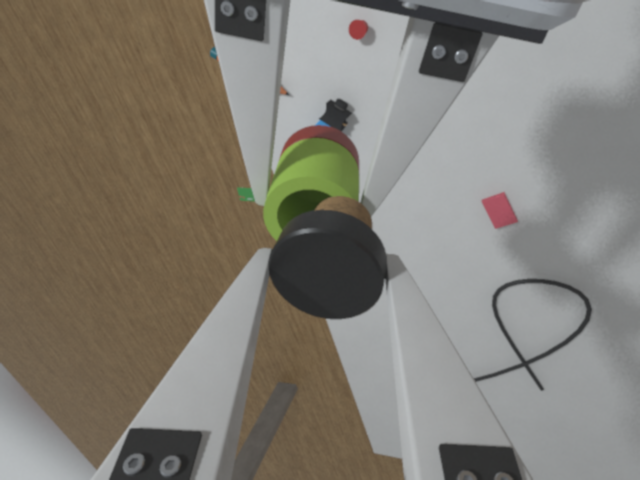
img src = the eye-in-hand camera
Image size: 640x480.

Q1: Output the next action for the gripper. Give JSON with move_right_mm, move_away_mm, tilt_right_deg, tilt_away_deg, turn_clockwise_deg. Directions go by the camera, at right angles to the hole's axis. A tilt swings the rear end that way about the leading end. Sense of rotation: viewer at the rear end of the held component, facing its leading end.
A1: {"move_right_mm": -14.0, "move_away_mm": 6.1, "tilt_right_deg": 9, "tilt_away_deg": 2, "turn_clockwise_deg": 0}
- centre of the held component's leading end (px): x=342, y=222
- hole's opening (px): x=310, y=218
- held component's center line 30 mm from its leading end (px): x=328, y=266
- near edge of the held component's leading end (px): x=346, y=196
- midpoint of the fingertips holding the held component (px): x=328, y=255
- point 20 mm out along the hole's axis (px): x=306, y=246
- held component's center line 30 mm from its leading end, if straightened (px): x=339, y=270
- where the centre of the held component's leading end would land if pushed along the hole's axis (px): x=343, y=211
